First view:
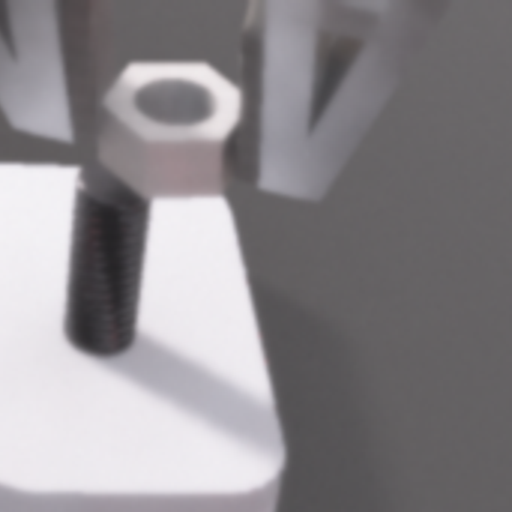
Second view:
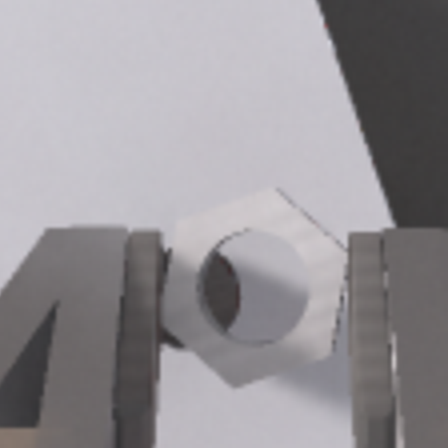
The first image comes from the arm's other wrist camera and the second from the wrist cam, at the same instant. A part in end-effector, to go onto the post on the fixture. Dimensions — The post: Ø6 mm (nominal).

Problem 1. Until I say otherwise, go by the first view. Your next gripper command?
Tilt the part's rear end 4° right, pivoting on its leading end. Shift the part 4.1 mm left. Then slide it straight on.
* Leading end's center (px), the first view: [173, 162]
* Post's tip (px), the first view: [115, 179]
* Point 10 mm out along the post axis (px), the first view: [127, 60]
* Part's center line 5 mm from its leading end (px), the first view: [176, 102]
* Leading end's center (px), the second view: [259, 285]
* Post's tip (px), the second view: [188, 297]
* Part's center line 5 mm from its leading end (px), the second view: [253, 287]
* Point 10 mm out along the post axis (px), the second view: [184, 301]
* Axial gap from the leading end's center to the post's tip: 2.2 mm
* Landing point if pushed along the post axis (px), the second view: [259, 285]
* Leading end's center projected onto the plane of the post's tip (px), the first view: [170, 187]
